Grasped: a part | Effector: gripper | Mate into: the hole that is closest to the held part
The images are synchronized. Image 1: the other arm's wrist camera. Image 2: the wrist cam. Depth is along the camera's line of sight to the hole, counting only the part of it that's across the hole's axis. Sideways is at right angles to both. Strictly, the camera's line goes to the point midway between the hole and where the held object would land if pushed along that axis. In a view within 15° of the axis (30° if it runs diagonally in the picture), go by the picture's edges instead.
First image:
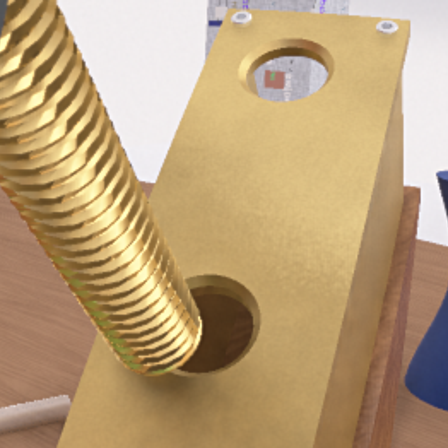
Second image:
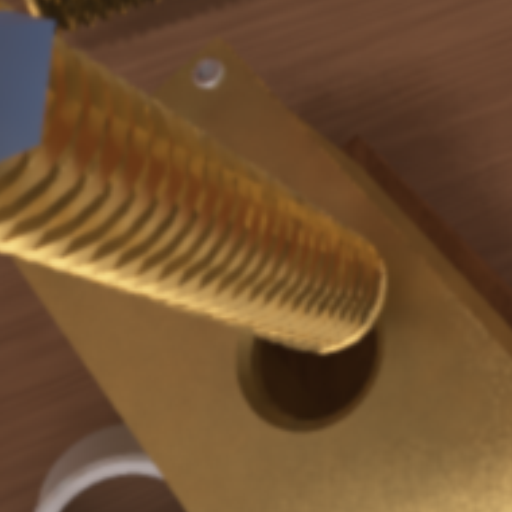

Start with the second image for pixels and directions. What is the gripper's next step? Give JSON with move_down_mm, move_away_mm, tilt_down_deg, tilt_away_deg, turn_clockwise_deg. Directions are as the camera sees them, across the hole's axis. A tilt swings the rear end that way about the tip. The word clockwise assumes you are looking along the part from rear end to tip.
{"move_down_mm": 9.4, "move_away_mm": 0.1, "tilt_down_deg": 1, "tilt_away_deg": -2, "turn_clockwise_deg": 0}
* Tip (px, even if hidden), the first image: (158, 335)
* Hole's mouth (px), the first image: (201, 324)
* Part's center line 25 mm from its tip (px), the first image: (122, 272)
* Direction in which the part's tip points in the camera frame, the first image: [0.15, 0.37, 0.92]
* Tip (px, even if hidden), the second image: (331, 290)
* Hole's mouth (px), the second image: (309, 348)
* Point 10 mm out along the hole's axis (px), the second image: (283, 342)
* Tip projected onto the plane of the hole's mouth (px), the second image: (332, 291)
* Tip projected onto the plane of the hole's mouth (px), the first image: (158, 336)
